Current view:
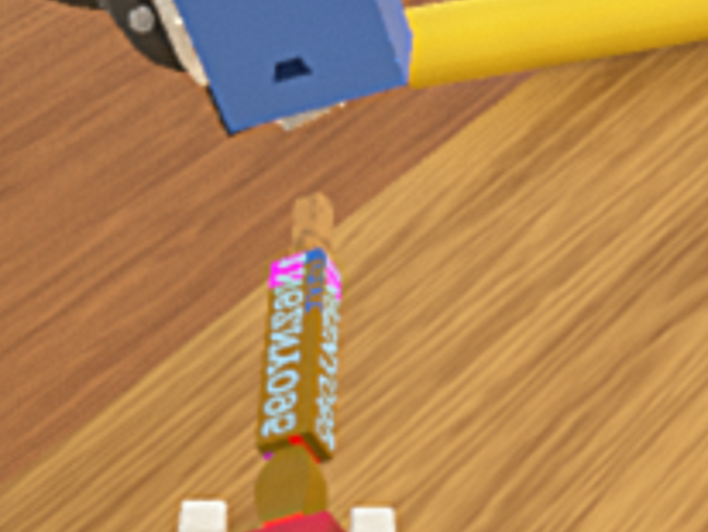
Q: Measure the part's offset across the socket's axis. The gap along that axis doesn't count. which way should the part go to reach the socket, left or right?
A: left
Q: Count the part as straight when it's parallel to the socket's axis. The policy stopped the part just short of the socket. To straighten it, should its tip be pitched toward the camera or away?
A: Its tip should be pitched away from the camera.
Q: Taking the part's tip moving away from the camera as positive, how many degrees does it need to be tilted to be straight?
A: 8°
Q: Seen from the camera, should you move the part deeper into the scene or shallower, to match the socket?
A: Shallower
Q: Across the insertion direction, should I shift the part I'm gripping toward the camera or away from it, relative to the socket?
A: I should shift it toward the camera.
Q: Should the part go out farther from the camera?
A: No
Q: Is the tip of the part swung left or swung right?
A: It's swung left.
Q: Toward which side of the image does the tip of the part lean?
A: Left
